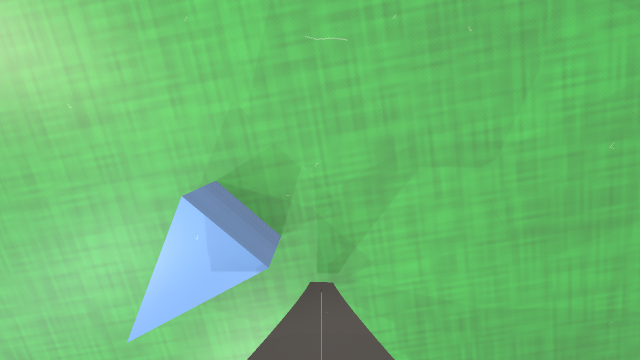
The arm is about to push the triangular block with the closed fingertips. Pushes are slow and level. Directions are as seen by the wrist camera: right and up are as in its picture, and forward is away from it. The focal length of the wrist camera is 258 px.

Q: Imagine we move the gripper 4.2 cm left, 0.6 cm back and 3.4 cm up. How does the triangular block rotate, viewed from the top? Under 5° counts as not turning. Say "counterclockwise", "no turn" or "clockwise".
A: counterclockwise
